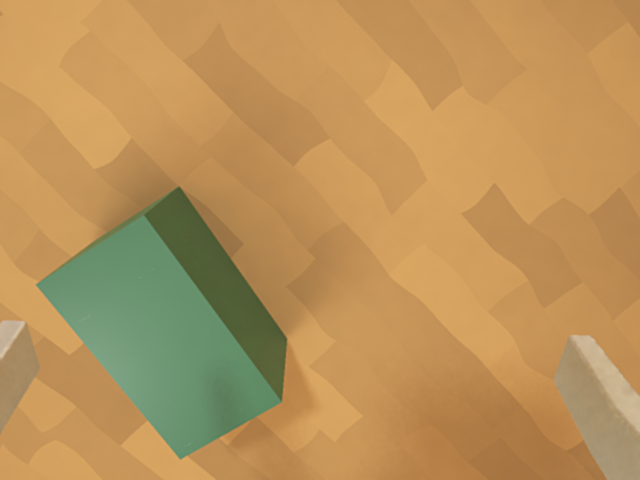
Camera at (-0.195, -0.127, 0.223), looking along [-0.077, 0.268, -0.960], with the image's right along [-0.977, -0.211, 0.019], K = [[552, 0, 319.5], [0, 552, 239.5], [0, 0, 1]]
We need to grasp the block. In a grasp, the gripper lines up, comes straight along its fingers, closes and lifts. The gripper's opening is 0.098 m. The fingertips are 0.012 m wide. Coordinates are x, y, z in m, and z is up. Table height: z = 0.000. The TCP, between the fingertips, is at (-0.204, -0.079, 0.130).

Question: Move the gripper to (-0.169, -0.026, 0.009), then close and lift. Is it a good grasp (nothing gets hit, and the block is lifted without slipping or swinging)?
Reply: Yes

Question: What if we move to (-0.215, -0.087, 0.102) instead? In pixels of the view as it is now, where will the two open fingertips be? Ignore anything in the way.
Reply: (143, 269) and (563, 281)

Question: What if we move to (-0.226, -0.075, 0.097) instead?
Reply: (188, 313) and (581, 323)

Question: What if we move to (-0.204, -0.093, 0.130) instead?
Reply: (39, 274) and (586, 289)
